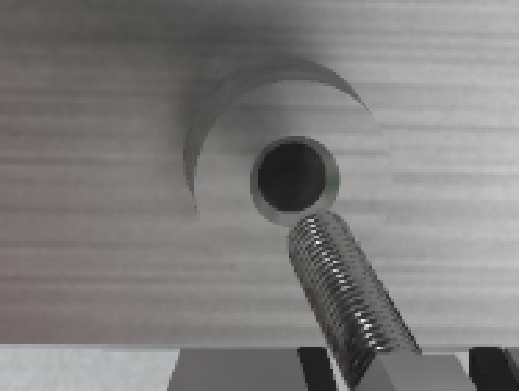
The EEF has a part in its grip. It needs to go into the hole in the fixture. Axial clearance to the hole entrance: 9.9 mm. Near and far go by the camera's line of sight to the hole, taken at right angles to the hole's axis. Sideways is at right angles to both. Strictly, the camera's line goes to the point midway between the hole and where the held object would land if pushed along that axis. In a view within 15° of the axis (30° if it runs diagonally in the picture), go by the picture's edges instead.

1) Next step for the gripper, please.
Move the part 1 mm to the right and 1 mm nearer to the camera. Then push it straight in.
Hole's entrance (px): (294, 181)
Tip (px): (319, 242)
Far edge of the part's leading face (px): (334, 271)
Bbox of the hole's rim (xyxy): [259, 146, 329, 217]
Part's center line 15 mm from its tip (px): (367, 335)
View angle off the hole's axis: 26 deg
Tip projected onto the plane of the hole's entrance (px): (293, 192)
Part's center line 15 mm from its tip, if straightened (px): (367, 335)
